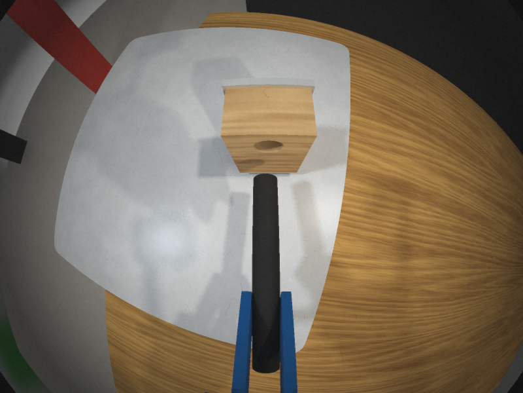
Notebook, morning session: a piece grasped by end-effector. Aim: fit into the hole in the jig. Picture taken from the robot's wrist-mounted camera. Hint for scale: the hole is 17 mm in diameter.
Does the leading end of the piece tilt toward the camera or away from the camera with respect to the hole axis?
away
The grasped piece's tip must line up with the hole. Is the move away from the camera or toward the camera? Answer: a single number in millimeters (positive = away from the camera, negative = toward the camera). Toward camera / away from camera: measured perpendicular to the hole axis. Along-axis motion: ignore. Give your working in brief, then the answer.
Leading end at [265, 179], hole at [268, 147]
Gap along the axis ≈ 15.4 mm
Pushed straight in, it lands at [265, 157]
Its miss has a component of 10.2 px away from the camera
Scale that way ≈ 0.56 px/mm
Offset = 10.2 / 0.56 = 18.2 mm
Answer: -18.2
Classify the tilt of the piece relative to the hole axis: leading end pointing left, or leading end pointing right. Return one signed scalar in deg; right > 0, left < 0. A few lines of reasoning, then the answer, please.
Leading end at [265, 179]
50 mm back along its center line: [265, 257]
If it were straight, that would be at [264, 257]
The difference has a component of 1.2 px right
At about 1.66 px/mm, that's 1.2 / 1.66 = 0.7 mm
Its rear end leans asin(0.7 / 50) = 1° that way, so its leading end points left
Answer: -1
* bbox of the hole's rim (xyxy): [254, 141, 283, 152]
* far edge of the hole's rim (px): [268, 152]
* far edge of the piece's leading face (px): [265, 184]
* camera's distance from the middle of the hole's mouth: 11.5 cm
